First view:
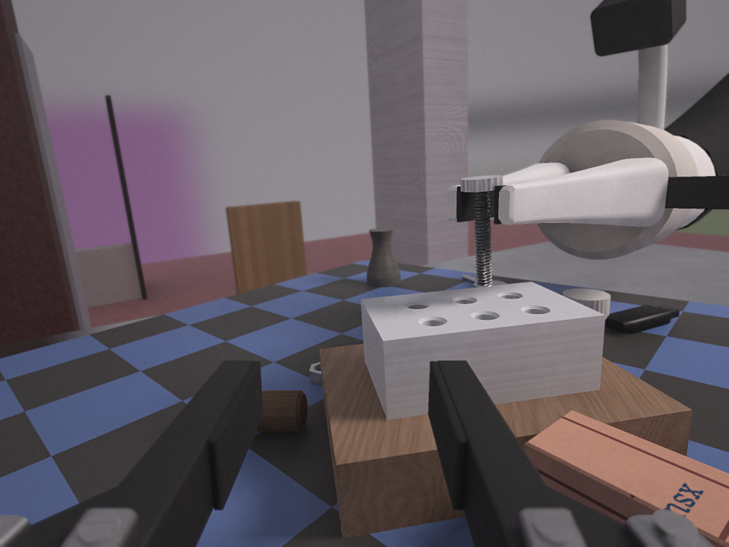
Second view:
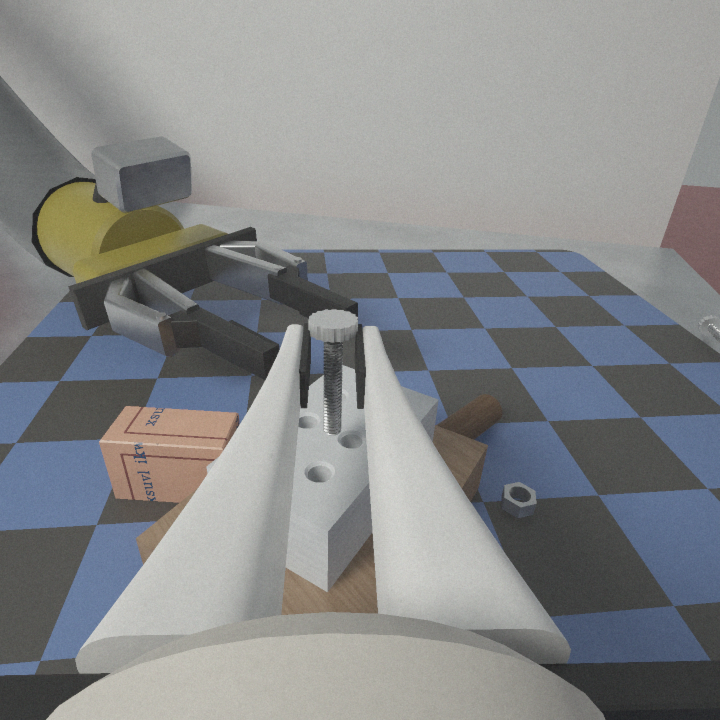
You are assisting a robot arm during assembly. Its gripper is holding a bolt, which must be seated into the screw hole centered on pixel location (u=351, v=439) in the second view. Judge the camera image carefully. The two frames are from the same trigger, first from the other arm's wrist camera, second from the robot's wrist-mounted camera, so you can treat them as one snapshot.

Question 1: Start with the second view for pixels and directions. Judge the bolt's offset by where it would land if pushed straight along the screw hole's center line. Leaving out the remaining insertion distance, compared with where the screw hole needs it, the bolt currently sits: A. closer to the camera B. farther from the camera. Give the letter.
A

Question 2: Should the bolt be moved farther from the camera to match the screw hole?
Yes

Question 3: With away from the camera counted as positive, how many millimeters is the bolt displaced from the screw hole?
-3.3 mm

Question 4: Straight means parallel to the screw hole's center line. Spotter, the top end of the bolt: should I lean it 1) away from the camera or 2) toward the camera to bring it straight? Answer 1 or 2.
2

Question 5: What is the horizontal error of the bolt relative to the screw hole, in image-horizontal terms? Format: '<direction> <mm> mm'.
left 6.4 mm
